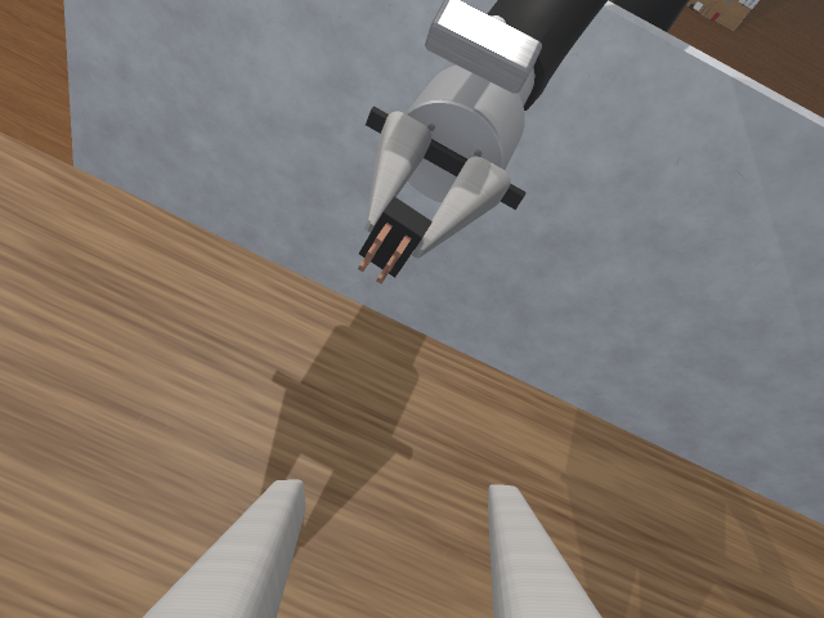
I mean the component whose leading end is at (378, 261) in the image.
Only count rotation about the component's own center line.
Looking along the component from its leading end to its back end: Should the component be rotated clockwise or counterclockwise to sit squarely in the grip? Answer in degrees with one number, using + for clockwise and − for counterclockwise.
-4.7
